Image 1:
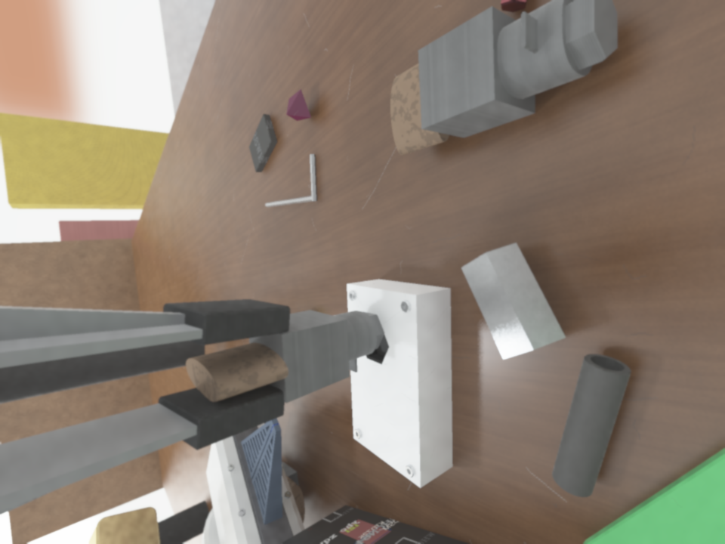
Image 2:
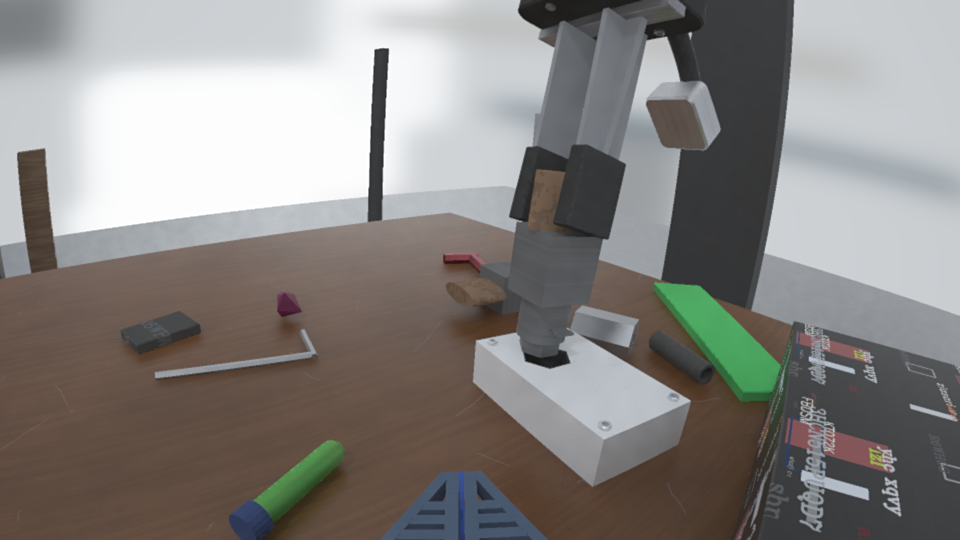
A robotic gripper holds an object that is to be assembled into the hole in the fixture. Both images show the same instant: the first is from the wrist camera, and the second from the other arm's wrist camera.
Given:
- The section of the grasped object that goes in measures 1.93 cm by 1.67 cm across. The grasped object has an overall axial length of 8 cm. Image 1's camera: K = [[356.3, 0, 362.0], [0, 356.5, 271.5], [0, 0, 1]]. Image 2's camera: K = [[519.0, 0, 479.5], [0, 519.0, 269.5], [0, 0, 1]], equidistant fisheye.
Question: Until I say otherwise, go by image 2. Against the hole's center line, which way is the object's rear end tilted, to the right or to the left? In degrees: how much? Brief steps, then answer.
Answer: Tip at (537,349)
50 mm back along its center line: (557,242)
If it were straight, that would be at (550,243)
The difference has a component of 7.1 px to the right
At about 2.34 px/mm, that's 7.1 / 2.34 = 3.0 mm
Its rear end leans asin(3.0 / 50) = 3° that way, so its tip points to the left
Answer: 3° right
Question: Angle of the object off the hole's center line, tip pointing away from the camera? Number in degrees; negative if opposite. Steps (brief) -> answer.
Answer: If it were straight, the object would be seen about 64° from end-on
It's seen about 67° from end-on
Its rear end leans 67 - 64 = 3° further from the camera, so its tip points nearer to the camera
Answer: -3
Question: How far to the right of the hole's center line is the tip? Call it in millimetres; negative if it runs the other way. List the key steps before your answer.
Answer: Tip at (537,349), hole at (546,356)
Gap along the axis ≈ 0.8 mm
Pushed straight in, it lands at (537,350)
Its miss has a component of 9.2 px to the left
Scale that way ≈ 2.2 px/mm
Offset = 9.2 / 2.2 = 4.2 mm
Answer: -4.2
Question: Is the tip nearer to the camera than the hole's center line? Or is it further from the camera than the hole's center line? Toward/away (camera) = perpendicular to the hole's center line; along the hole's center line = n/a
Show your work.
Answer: Image 2: tip at (537,349), hole at (546,356)
Image 1: tip at (371,329), hole at (373,341)
Let g be the gap along the axis, d the offset away from image 2's camera, and s the offset to the right in image 2
s ≈ -4.2 mm
In image 2 it looks 2.8 mm out along the axis: 0.89 g + 0.45 d = 2.8
In image 1 it looks -0.6 mm out along the axis: 0.81 g - 0.52 d - 0.27 s = -0.6
Solving: g = 0.8 mm, d = 4.6 mm
Answer: further
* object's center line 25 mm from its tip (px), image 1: (330,341)
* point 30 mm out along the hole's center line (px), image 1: (320,355)
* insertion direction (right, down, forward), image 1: [0.80, -0.10, 0.60]
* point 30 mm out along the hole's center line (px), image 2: (554,293)
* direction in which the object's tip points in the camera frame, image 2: [-0.14, 0.95, 0.27]
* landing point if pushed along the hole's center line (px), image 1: (372,328)
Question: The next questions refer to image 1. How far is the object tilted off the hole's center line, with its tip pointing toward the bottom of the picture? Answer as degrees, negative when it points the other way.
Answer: -2
